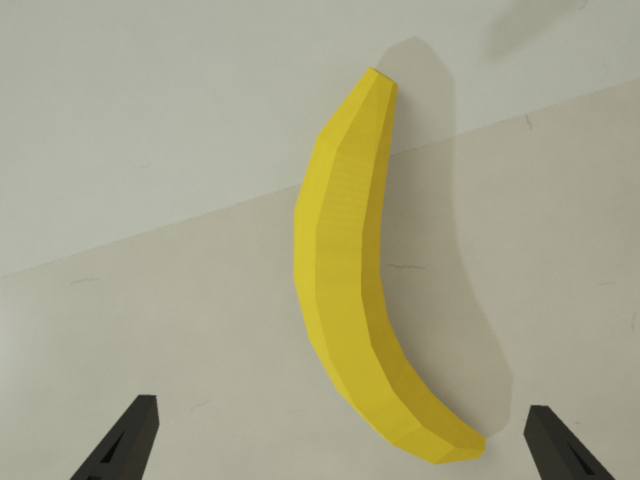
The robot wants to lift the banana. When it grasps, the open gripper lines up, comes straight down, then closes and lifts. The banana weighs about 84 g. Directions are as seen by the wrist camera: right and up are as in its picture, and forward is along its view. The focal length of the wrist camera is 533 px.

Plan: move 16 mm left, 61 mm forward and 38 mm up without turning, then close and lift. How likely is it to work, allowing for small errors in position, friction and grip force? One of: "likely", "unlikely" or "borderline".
likely

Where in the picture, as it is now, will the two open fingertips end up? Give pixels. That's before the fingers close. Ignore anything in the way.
[166, 255] and [421, 263]
